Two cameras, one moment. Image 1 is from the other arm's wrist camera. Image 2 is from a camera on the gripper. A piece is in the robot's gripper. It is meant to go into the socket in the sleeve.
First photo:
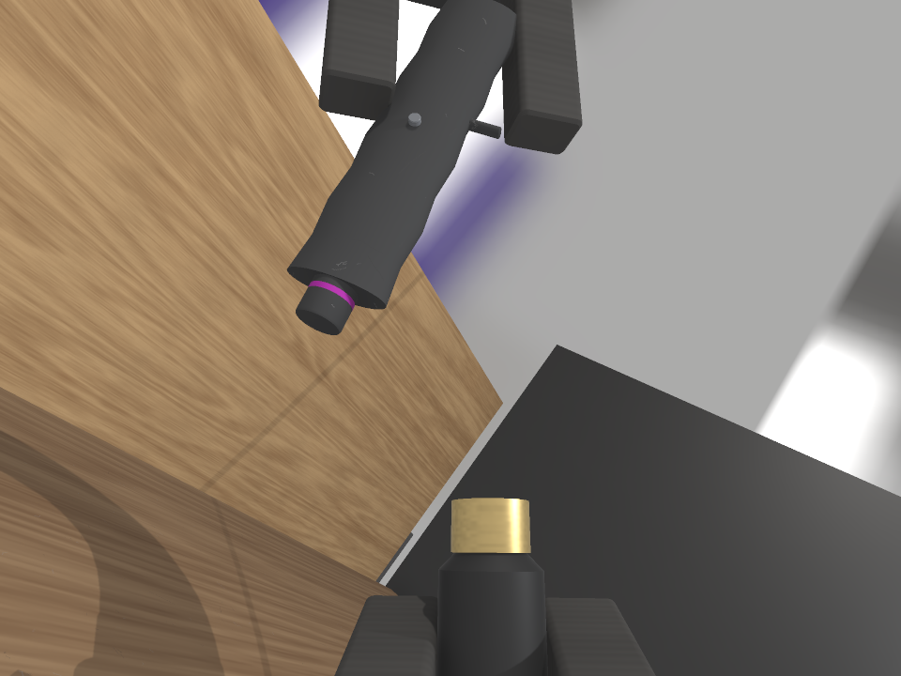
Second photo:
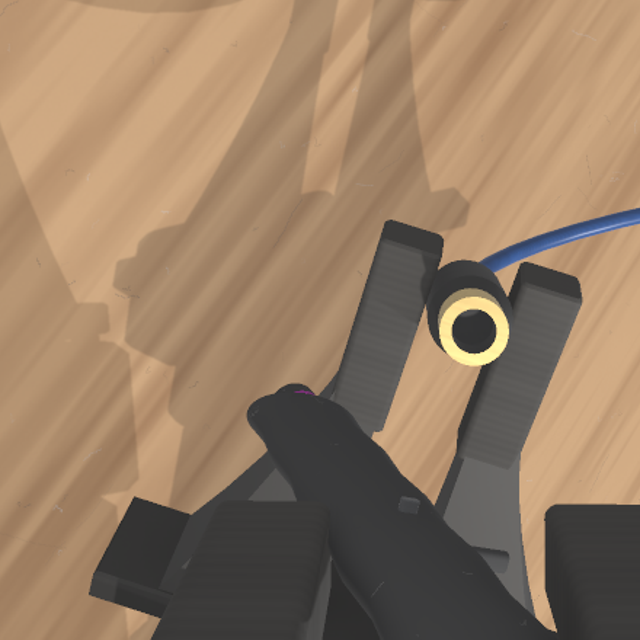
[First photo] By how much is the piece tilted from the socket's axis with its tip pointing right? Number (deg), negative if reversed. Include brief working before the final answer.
Tip at x=317, y=322
50 mm back along its center line: x=466, y=44
If it were straight, that would be at x=345, y=6
The difference has a component of 121.8 px right
At about 6.73 px/mm, that's 121.8 / 6.73 = 18.1 mm
Its tail end leans asin(18.1 / 50) = 21° that way, so its tip points left
Answer: -21
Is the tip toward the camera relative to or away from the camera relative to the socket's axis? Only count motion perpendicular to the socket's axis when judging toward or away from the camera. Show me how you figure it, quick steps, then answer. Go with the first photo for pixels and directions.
The first photo: tip at x=317, y=322, socket at x=490, y=501
The second photo: tip at x=292, y=407, socket at x=474, y=331
Let g be the gap along the axis, d the offset away from the first photo's camera, and s the offset to the right in the first photo
s ≈ -21.8 mm
In the first photo it looks 20.5 mm out along the axis: 1.0 g - 0.08 d - 0.01 s = 20.5
In the second photo it looks 2.7 mm out along the axis: 0.25 g - 0.86 d + 0.44 s = 2.7
Solving: g = 19.6 mm, d = -8.6 mm
Answer: toward
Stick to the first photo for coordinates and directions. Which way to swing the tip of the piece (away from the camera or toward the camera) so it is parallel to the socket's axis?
away
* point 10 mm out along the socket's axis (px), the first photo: x=489, y=422
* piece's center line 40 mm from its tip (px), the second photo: x=417, y=573
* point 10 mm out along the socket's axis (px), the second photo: x=479, y=350
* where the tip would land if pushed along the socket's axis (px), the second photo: x=309, y=361
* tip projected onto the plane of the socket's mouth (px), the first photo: x=302, y=491
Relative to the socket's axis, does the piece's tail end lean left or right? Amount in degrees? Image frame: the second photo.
right, 21°
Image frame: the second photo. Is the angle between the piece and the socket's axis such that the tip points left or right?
left
